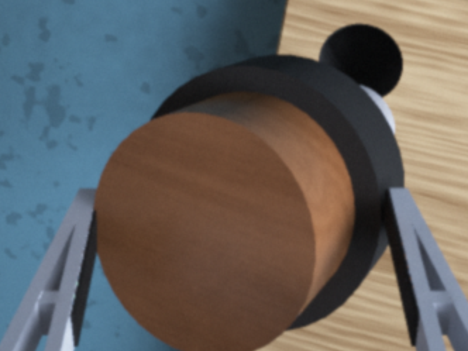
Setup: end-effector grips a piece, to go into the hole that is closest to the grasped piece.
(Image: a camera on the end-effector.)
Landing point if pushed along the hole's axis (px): (359, 81)
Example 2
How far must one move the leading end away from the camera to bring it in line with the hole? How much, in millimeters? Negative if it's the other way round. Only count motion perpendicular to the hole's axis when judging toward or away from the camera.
-5.3
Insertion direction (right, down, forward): [0.19, -0.26, 0.95]
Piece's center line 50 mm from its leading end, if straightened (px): (335, 234)
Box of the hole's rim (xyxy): [320, 25, 400, 100]
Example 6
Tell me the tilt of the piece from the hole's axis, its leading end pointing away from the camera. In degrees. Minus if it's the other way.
11
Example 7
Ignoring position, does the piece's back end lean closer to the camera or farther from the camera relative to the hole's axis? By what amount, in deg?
Closer, 11°
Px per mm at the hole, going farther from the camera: 3.3
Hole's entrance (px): (360, 63)
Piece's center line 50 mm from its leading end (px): (283, 174)
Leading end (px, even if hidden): (352, 126)
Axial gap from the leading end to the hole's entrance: 30.7 mm
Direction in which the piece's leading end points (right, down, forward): [0.39, -0.04, 0.92]
